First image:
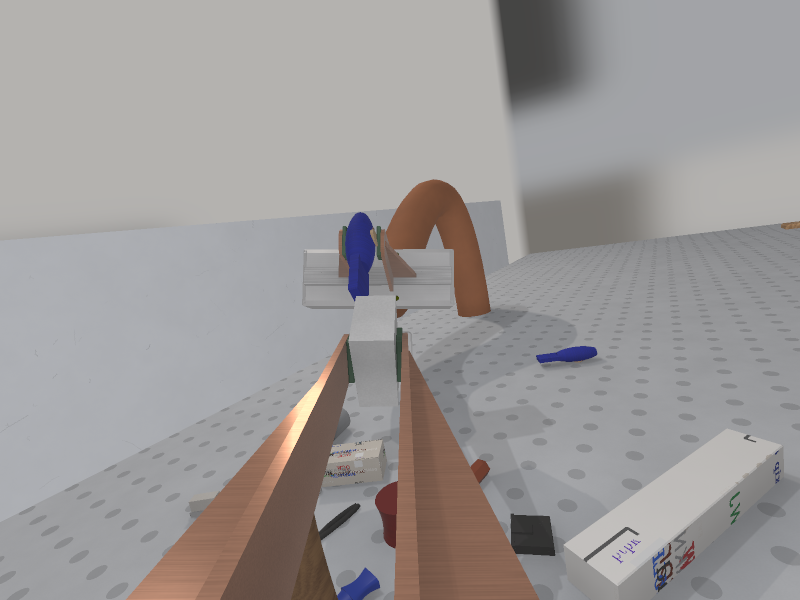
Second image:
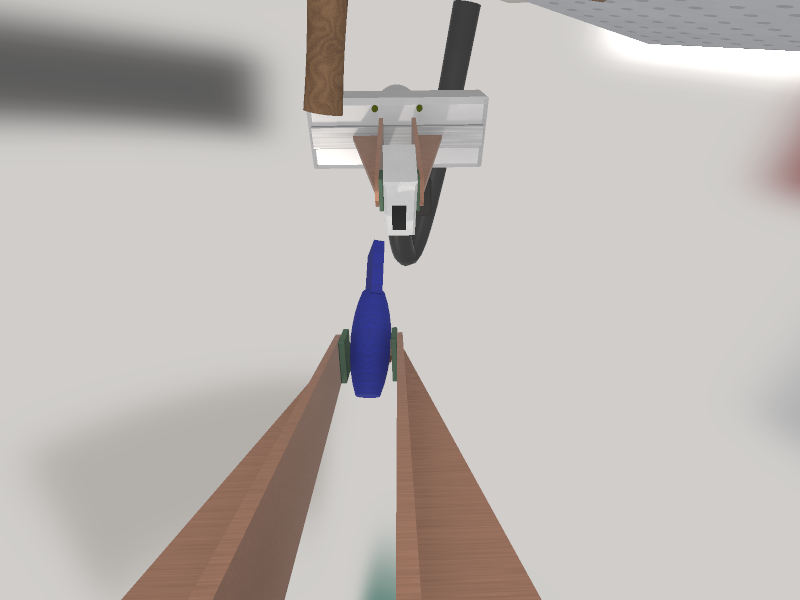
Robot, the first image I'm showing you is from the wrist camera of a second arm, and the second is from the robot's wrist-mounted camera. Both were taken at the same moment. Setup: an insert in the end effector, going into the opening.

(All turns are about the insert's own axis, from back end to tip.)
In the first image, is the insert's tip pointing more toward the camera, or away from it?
Toward

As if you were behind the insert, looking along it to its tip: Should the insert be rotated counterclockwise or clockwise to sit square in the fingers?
Counterclockwise
